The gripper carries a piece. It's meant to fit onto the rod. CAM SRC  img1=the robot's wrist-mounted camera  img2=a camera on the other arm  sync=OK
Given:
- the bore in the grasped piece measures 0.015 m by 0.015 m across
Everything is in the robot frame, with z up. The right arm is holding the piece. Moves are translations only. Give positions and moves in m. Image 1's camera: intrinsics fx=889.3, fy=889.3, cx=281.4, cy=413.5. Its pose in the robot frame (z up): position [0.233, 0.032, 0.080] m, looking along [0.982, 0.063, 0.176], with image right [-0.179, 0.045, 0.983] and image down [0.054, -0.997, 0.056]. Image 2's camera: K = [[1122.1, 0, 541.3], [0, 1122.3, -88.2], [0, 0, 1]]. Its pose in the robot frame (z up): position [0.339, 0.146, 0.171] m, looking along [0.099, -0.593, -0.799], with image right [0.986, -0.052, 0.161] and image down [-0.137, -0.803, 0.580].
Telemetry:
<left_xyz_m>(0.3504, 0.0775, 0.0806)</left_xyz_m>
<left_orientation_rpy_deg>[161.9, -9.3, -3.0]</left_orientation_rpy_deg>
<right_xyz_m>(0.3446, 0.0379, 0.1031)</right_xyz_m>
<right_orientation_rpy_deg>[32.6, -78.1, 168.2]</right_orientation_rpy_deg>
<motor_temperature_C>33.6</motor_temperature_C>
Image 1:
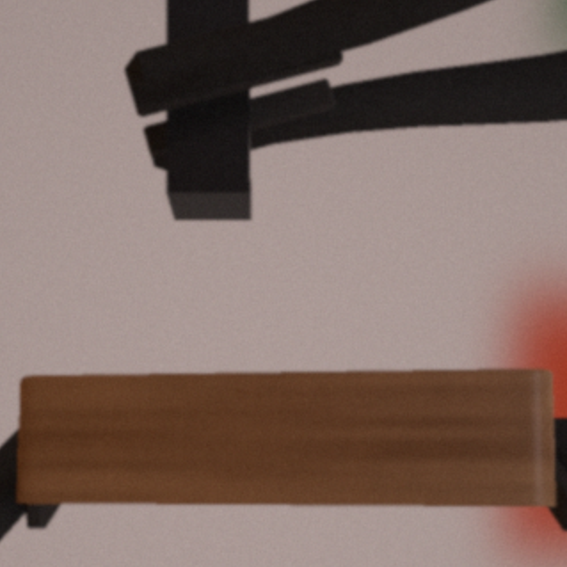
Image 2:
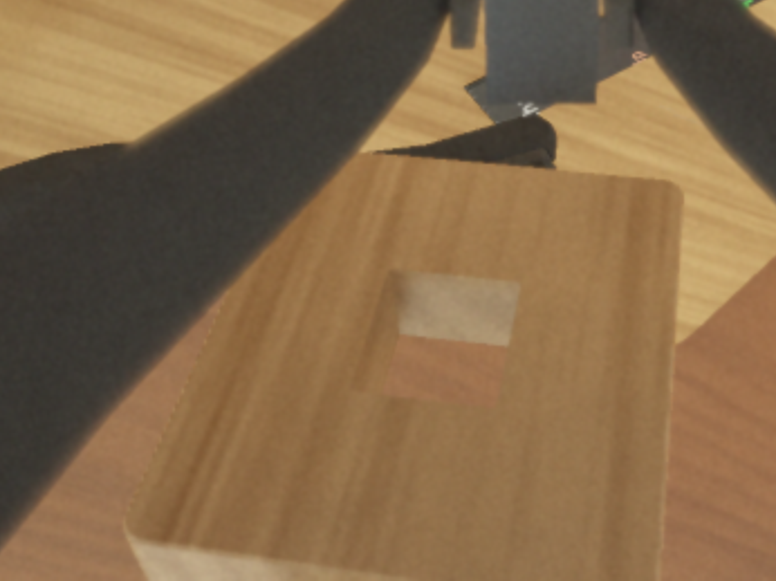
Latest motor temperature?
33.6 C

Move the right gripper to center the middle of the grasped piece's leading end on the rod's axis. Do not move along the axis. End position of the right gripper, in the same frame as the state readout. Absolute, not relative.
(0.3570, 0.0367, 0.0937)

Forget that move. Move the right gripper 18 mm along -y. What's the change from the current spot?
(0.0000, -0.0180, 0.0000)
